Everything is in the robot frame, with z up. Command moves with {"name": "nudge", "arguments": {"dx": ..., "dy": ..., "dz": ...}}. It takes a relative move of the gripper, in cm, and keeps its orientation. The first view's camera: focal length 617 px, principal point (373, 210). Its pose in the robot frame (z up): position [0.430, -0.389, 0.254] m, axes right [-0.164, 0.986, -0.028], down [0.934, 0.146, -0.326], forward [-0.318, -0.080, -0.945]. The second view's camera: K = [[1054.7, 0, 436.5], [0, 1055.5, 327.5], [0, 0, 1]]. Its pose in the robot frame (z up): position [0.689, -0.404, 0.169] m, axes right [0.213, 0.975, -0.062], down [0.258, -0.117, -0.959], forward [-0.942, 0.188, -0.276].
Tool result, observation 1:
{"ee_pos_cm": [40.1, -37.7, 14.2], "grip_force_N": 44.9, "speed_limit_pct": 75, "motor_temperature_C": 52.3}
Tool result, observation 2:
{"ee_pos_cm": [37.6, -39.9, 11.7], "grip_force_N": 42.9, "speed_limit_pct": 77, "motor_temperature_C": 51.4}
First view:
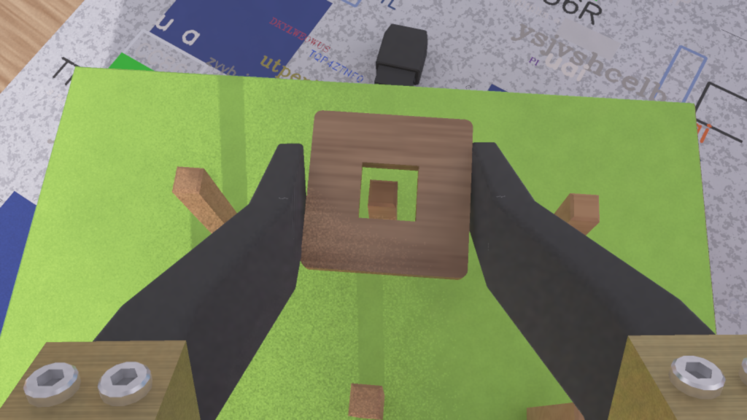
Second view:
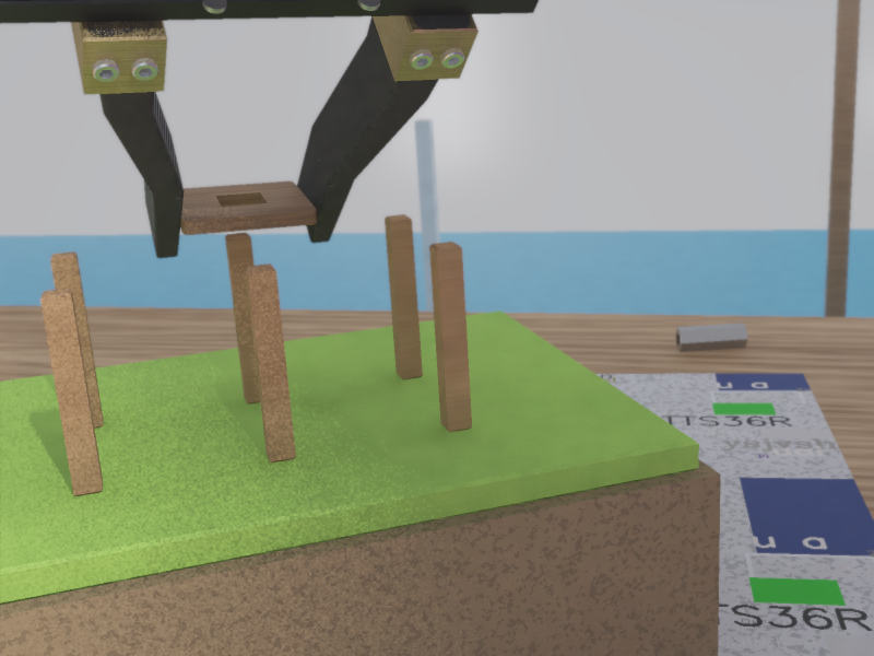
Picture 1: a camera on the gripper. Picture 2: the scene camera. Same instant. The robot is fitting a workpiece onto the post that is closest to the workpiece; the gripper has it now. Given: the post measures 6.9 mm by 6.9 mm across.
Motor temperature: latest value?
51.4 C
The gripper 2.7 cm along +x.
{"name": "nudge", "arguments": {"dx": 2.7, "dy": 0.0, "dz": 0.0}}
